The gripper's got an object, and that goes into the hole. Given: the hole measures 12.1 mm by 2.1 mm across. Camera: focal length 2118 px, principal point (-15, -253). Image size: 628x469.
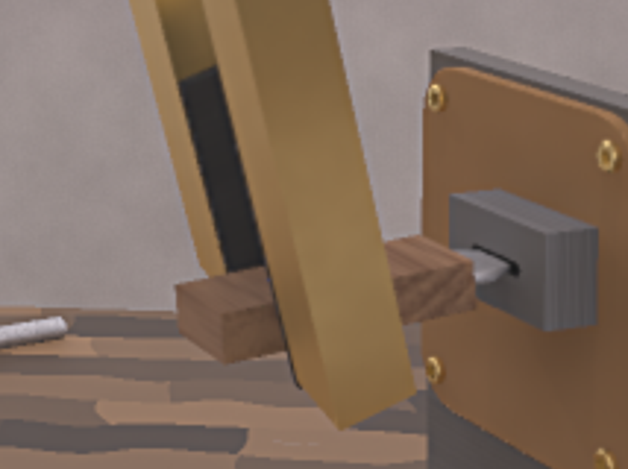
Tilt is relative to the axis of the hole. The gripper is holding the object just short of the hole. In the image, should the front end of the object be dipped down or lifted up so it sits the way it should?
down
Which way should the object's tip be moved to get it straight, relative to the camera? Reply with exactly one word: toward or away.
away
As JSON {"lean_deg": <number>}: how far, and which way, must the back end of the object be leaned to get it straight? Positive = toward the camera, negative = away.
{"lean_deg": 3.0}
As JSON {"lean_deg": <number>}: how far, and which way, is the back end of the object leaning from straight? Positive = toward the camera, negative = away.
{"lean_deg": -3.0}
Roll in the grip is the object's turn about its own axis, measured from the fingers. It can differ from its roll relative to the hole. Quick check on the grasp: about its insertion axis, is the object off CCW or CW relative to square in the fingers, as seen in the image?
CCW
